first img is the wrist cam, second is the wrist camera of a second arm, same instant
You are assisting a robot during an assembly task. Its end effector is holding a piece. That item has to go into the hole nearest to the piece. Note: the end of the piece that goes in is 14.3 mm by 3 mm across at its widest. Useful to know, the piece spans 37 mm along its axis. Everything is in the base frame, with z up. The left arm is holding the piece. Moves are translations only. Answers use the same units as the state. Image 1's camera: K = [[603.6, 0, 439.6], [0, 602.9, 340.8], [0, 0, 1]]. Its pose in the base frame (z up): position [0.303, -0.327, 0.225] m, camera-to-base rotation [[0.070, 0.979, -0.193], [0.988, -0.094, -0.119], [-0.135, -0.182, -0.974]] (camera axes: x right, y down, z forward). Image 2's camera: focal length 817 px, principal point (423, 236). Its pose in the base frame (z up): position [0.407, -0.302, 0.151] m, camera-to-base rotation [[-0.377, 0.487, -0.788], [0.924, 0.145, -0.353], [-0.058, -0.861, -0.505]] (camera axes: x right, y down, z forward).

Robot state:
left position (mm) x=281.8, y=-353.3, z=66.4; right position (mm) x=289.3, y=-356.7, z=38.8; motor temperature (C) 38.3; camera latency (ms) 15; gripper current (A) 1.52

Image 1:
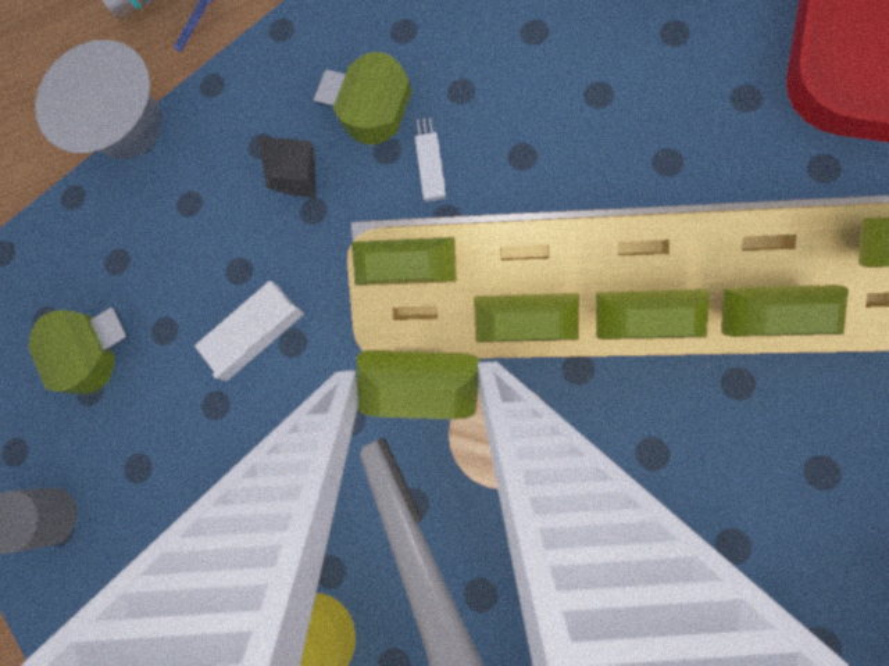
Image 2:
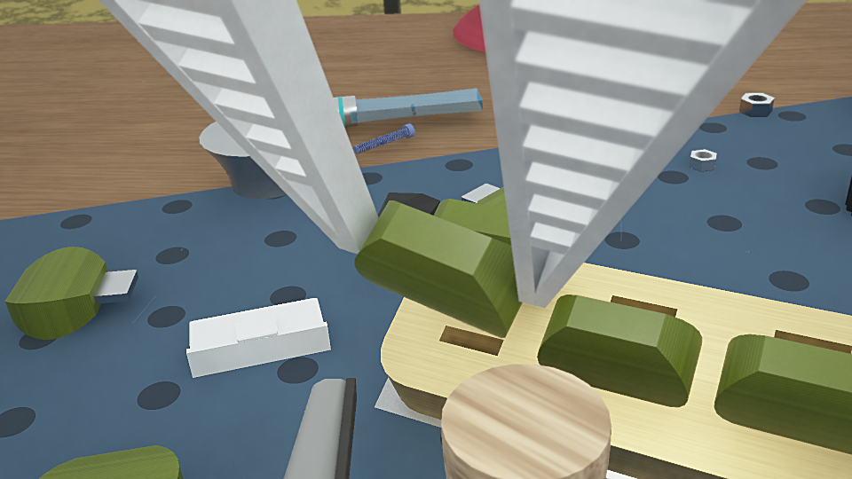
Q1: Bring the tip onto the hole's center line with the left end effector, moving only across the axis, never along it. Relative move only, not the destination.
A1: x=-7.1, y=-4.5, z=3.0
